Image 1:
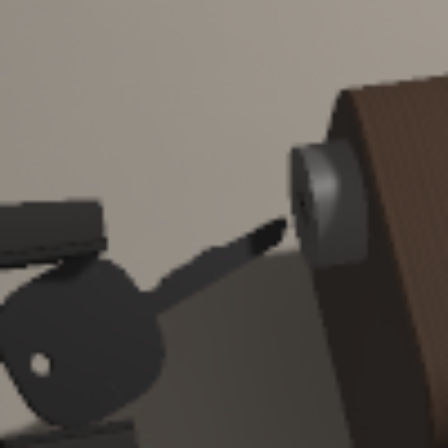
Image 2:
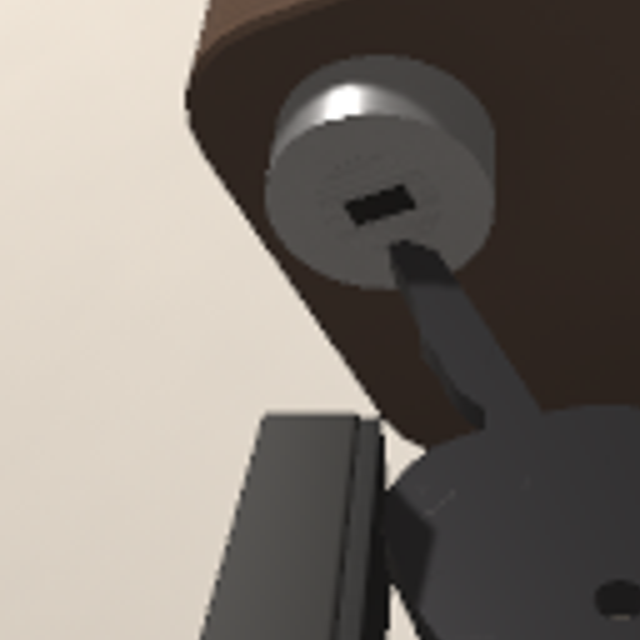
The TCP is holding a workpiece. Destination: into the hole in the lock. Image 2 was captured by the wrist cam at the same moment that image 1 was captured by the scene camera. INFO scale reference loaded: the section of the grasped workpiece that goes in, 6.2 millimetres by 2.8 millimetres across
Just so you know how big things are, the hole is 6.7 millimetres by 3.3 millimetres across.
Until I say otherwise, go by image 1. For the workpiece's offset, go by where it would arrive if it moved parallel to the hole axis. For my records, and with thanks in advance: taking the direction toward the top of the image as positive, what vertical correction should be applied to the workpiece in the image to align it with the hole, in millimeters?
+2 mm

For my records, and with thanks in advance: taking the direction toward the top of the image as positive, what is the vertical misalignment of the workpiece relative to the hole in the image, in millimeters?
-2 mm

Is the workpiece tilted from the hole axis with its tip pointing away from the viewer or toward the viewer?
away

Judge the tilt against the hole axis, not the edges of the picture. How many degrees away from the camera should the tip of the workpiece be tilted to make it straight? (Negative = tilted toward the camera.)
-11°

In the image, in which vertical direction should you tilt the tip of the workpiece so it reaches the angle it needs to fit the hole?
Down

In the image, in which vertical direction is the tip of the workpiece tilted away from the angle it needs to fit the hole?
Up

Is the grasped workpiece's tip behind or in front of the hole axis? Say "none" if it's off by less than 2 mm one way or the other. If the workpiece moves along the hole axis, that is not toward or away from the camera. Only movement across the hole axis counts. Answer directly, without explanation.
behind

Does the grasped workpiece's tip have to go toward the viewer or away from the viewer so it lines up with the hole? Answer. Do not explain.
toward

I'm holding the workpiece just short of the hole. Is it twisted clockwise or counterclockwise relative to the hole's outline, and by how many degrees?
Clockwise, 22 degrees.
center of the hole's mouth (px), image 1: (302, 207)
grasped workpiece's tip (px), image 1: (283, 220)
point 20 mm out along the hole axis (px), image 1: (195, 222)
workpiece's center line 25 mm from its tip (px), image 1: (171, 287)
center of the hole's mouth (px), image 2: (379, 205)
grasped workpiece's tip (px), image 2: (398, 253)
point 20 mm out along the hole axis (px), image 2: (364, 349)
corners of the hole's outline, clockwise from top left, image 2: (341, 203), (403, 183), (418, 207), (356, 226)
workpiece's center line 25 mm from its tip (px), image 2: (486, 398)
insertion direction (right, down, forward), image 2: [0.01, -0.70, 0.72]
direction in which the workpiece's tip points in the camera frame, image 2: [-0.36, -0.53, 0.76]
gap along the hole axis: 3 mm
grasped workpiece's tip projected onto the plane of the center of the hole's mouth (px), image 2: (400, 231)
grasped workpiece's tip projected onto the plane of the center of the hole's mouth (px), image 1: (301, 218)

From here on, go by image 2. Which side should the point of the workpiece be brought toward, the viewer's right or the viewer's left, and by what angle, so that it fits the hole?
The viewer's right, 20°

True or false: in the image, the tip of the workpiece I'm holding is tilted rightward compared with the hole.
False
